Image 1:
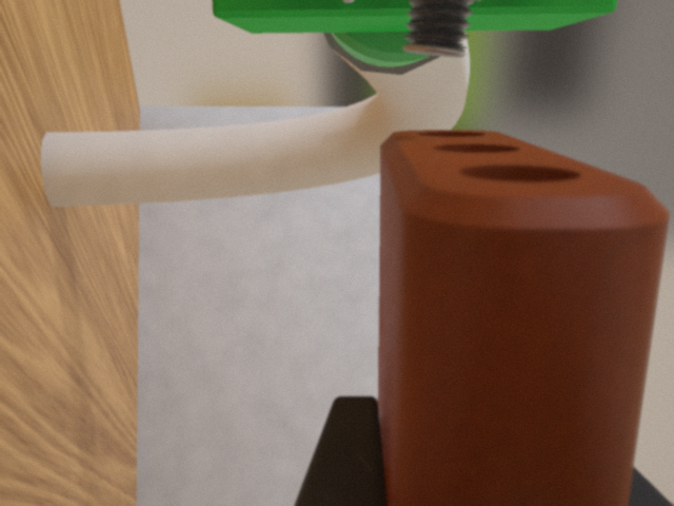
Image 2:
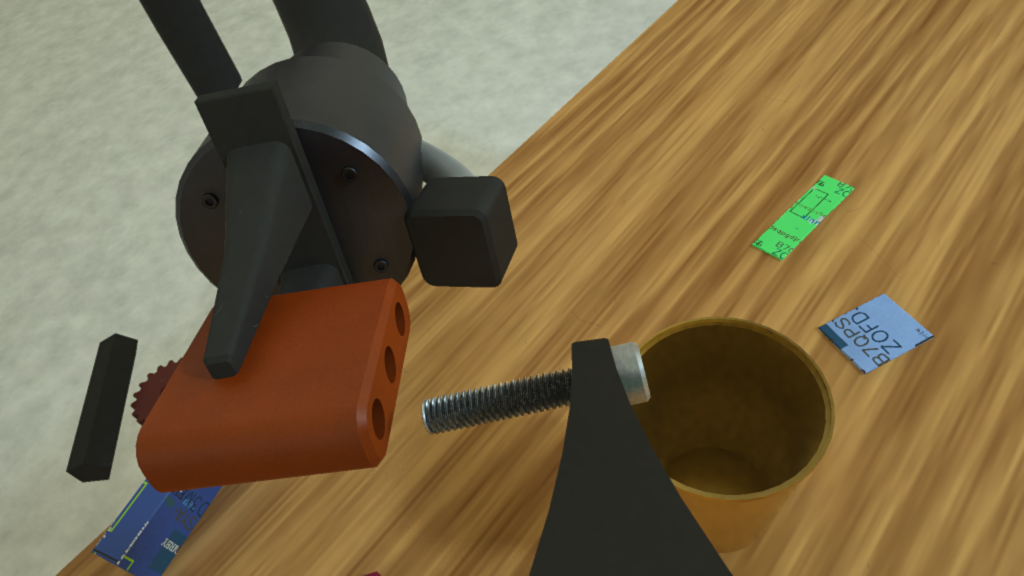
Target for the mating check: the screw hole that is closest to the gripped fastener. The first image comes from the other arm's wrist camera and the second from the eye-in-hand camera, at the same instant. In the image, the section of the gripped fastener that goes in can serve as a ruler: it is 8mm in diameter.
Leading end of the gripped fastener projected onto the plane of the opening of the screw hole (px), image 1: (431, 135)
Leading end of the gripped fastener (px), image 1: (433, 54)
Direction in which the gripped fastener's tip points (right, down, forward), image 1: [-0.11, 0.96, 0.27]
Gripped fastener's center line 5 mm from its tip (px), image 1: (439, 10)
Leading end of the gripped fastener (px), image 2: (427, 417)
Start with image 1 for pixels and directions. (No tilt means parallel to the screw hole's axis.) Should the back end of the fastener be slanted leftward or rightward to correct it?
It should be slanted leftward.
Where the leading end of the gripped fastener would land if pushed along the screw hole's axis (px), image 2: (383, 422)
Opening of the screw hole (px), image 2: (378, 419)
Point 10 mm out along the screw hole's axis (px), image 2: (424, 413)
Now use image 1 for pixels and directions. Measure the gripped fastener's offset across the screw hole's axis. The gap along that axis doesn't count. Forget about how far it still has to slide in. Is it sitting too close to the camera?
Yes
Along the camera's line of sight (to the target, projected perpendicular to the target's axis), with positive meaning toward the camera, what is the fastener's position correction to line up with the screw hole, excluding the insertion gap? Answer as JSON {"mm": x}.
{"mm": -1.8}
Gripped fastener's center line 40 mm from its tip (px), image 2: (611, 377)
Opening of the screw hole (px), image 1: (450, 134)
